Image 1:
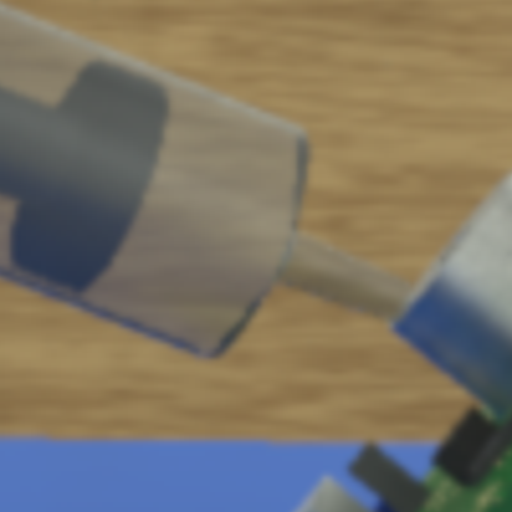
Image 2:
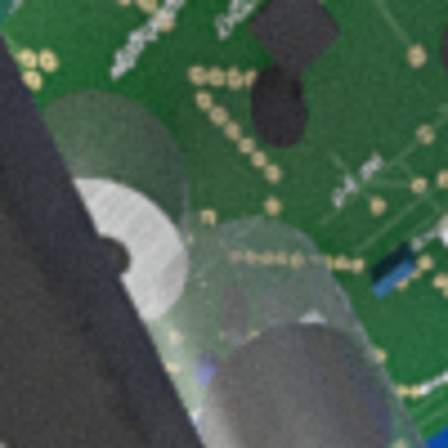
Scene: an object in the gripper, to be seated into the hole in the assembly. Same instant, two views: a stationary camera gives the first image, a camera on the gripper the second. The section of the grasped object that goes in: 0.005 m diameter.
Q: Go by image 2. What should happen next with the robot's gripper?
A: Swing the object's tail end 20 deg left and 7 deg away from the camera, pivoting on its tip. Shift the object 9.7 mm left and 6.7 mm away from the camera. Then slide it straight in.
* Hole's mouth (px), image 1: [451, 248]
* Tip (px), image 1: [403, 303]
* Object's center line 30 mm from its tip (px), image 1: [107, 183]
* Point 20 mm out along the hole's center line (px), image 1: [283, 113]
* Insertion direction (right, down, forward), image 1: [0.78, 0.63, 0.00]
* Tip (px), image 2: [193, 227]
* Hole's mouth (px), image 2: [108, 256]
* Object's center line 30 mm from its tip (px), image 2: [290, 416]
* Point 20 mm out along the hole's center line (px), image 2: [104, 392]
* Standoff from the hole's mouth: 0.9 mm
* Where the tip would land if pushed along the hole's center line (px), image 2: [193, 221]
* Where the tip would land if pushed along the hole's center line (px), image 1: [410, 309]
